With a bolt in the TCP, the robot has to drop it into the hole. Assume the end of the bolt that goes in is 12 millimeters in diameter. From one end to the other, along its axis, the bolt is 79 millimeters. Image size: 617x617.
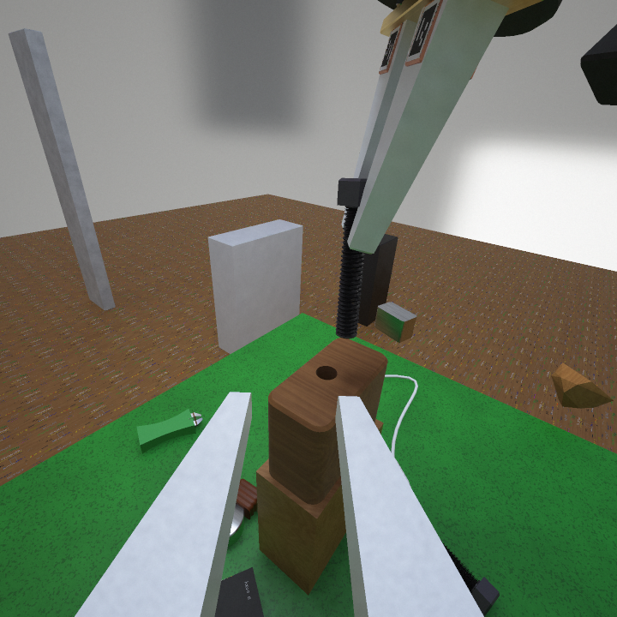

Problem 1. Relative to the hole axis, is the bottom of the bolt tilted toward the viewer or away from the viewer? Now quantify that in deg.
toward, 8°
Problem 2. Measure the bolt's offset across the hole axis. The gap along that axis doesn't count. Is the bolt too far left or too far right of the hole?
right
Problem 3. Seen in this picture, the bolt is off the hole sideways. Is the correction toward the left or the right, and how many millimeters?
Toward the left, 8.5 mm
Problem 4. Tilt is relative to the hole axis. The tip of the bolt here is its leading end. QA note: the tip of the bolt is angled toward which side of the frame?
Right
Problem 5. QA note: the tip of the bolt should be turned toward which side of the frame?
Left
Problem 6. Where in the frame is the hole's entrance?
(326,372)
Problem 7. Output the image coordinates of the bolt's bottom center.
(346,334)
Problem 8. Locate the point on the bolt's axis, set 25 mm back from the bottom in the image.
(349,290)
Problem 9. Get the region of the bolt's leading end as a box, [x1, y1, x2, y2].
[335, 329, 356, 339]
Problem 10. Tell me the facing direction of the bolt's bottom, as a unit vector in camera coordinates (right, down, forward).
[-0.04, 0.93, 0.36]
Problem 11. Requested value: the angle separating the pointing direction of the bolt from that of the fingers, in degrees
17°
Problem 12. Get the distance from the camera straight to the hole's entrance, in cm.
19.9 cm
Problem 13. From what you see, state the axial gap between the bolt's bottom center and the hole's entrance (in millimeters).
28.2 mm
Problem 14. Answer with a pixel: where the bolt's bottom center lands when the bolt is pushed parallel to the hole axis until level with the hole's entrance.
(341,374)
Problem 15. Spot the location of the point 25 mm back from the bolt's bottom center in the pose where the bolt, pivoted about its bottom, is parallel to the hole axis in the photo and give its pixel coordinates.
(351,293)
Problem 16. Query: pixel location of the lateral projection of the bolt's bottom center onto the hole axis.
(330,332)
